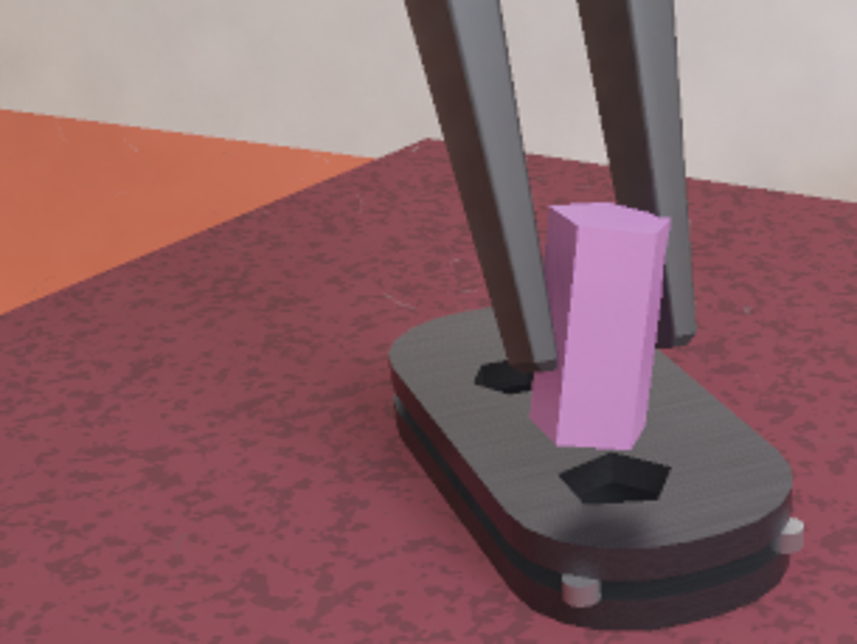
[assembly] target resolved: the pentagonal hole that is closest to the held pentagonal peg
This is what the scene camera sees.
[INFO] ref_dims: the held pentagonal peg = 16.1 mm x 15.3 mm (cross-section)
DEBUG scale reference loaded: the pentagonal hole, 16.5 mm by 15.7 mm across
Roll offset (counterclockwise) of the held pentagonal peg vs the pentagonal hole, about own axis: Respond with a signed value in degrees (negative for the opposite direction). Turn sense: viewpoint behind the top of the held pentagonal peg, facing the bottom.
0
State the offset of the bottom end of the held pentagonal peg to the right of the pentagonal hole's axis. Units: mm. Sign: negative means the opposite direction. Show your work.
Bottom at [589, 429], pentagonal hole at [616, 479]
Gap along the axis ≈ 8.8 mm
Pushed straight in, it lands at [591, 485]
Its miss has a component of 25.3 px left
Scale that way ≈ 7.1 px/mm
Offset = 25.3 / 7.1 = 3.6 mm
Answer: -3.6
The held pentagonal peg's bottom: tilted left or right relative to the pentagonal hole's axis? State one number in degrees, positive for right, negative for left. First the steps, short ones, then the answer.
Bottom at [589, 429]
20 mm back along its center line: [604, 288]
If it were straight, that would be at [583, 292]
The difference has a component of 21.1 px right
At about 7.6 px/mm, that's 21.1 / 7.6 = 2.8 mm
Its top leans asin(2.8 / 20) = 8° that way, so its bottom points left
Answer: -8
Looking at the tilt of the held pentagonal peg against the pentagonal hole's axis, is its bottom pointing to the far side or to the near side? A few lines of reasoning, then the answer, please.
If it were straight, the held pentagonal peg would be seen about 64° from end-on
It's seen about 69° from end-on
Its top leans 69 - 64 = 5° to the far side, so its bottom points to the near side
Answer: Near side
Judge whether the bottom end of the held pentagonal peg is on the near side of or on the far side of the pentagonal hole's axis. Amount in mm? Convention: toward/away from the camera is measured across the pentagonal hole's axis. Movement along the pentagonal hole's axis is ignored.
1.6 mm to the near side
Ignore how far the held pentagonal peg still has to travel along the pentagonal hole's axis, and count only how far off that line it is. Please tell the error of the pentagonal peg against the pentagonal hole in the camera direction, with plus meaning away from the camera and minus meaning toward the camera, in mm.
-1.6 mm
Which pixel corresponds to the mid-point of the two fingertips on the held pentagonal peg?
[604, 359]
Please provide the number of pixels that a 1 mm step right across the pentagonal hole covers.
7.1
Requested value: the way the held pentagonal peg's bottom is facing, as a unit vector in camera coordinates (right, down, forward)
[-0.15, 0.91, 0.39]
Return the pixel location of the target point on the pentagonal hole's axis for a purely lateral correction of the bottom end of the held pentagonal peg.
[614, 423]
